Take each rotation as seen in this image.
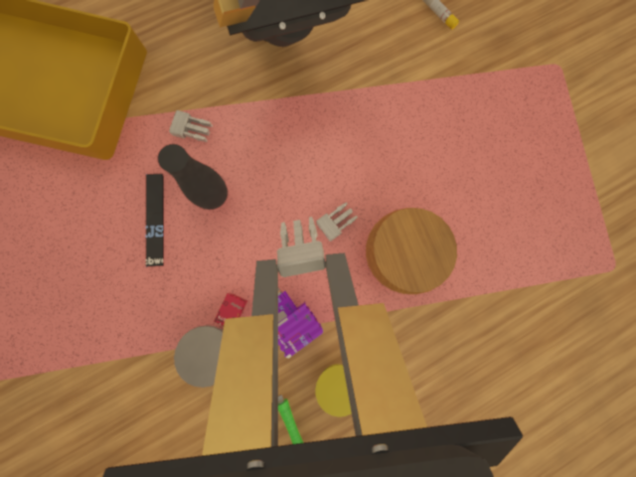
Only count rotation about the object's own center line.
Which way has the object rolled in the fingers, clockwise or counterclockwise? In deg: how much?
8° counterclockwise
